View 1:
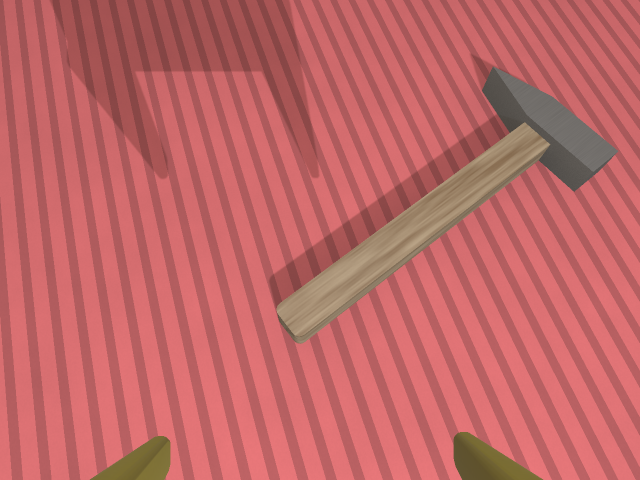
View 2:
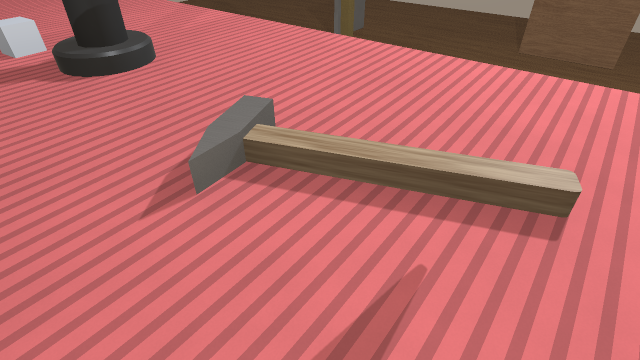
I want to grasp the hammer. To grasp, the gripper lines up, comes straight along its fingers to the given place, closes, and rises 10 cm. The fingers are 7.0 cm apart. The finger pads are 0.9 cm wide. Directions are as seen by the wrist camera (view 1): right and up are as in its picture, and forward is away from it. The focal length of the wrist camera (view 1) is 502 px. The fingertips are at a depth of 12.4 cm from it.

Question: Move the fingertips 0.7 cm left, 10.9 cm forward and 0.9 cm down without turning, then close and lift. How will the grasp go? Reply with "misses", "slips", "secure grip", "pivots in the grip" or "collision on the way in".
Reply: misses

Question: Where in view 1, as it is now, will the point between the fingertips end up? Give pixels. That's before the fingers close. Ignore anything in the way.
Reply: [300, 372]

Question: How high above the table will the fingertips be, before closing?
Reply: 1.1 cm
